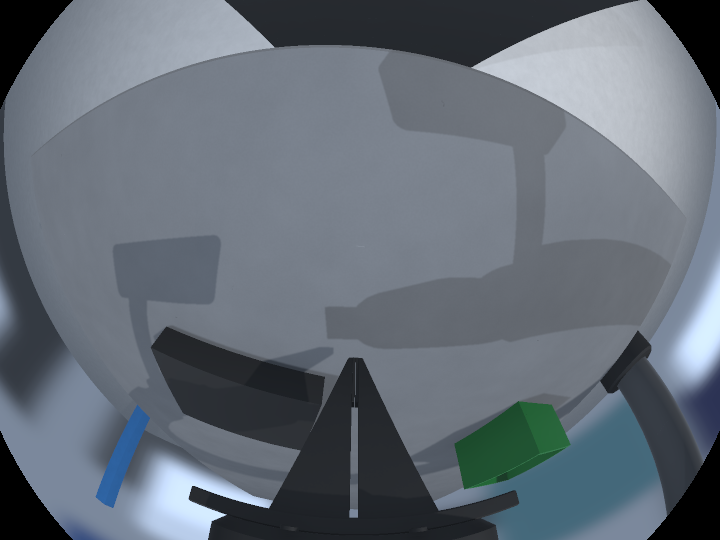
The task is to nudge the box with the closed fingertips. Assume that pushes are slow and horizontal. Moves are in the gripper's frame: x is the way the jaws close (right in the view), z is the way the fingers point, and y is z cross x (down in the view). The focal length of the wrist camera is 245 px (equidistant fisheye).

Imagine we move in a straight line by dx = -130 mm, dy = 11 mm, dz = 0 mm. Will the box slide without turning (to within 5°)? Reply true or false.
false
